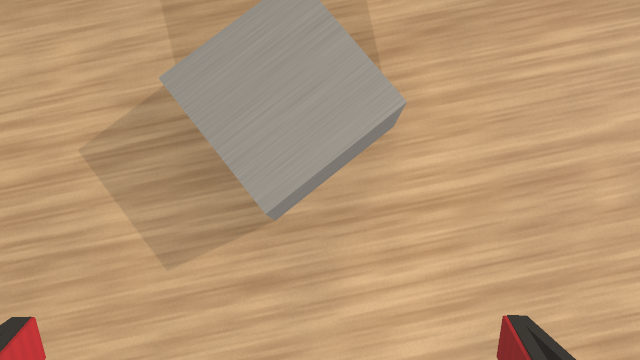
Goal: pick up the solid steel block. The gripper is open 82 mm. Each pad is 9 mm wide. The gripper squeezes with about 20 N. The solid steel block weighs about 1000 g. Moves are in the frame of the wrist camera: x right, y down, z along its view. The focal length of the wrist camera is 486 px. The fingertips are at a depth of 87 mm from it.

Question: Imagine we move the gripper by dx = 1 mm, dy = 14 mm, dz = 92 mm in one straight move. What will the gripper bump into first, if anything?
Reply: Nothing
